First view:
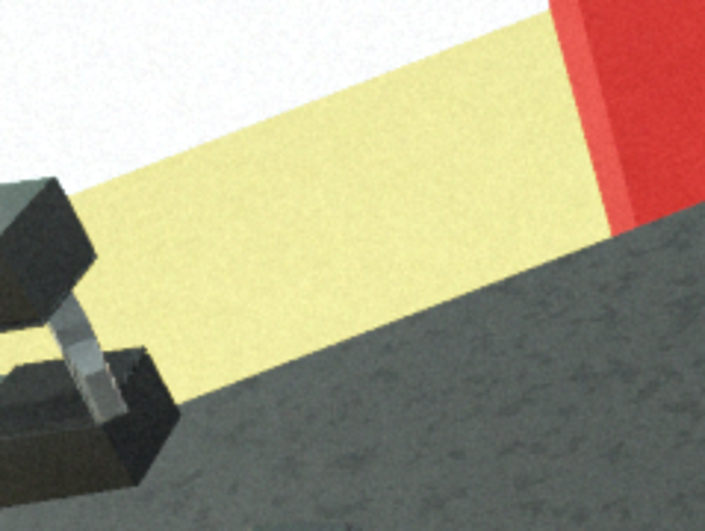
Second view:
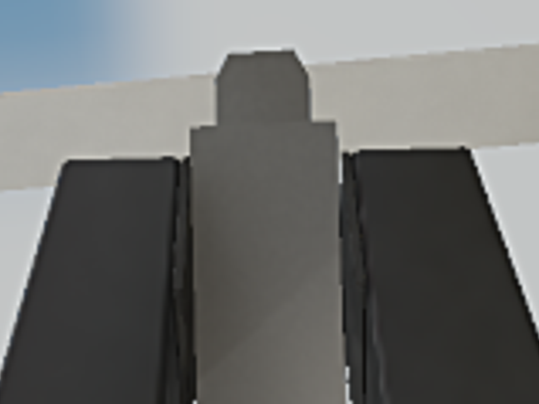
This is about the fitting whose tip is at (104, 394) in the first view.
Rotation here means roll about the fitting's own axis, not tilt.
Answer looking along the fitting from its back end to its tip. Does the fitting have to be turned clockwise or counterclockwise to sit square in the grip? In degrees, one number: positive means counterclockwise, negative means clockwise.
-5
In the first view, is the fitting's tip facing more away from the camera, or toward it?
toward
